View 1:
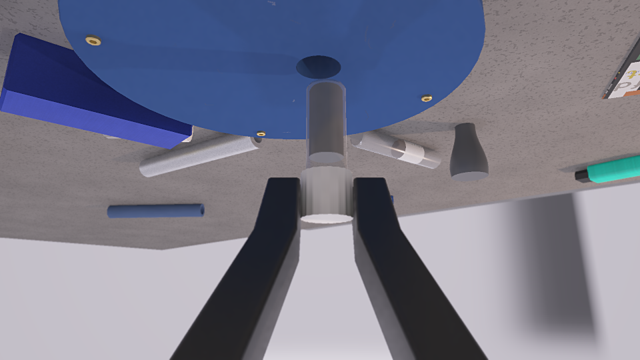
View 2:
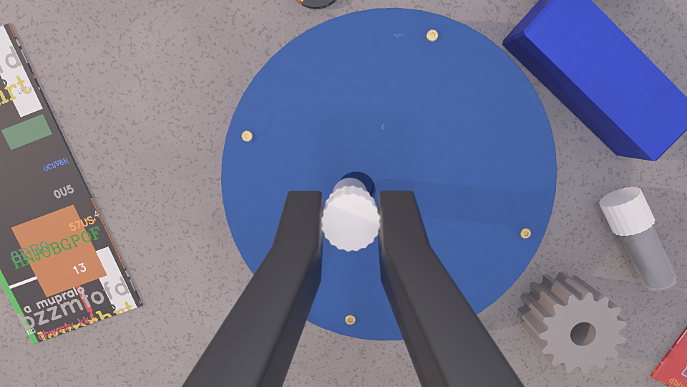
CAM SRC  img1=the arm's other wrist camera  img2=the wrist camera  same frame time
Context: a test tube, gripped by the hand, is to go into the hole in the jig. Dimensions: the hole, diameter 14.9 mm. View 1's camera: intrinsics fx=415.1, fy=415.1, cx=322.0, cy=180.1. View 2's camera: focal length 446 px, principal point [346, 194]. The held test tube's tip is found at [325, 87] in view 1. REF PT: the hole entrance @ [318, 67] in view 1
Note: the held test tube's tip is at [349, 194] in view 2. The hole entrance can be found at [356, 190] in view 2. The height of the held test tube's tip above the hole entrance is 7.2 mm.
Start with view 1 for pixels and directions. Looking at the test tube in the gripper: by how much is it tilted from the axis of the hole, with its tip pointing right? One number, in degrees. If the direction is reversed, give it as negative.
0

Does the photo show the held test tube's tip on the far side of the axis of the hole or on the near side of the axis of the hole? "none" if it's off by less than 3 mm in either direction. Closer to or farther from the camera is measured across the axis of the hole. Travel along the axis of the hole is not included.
none

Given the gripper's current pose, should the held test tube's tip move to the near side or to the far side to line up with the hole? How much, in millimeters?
far side, 0.2 mm

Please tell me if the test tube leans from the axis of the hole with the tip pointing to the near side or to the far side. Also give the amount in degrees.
0°

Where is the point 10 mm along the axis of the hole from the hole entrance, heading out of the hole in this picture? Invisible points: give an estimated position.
[318, 95]

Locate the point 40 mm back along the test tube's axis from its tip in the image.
[326, 208]

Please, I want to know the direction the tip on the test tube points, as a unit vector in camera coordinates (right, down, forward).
[0.00, -0.97, 0.26]

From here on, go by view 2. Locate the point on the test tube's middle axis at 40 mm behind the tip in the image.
[350, 220]

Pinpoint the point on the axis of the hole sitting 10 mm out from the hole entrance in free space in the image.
[356, 195]

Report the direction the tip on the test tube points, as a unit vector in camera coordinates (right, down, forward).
[0.00, -0.17, 0.98]

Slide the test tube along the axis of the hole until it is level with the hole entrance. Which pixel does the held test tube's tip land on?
[349, 191]

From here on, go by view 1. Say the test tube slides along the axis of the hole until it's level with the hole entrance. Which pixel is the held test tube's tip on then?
[325, 67]
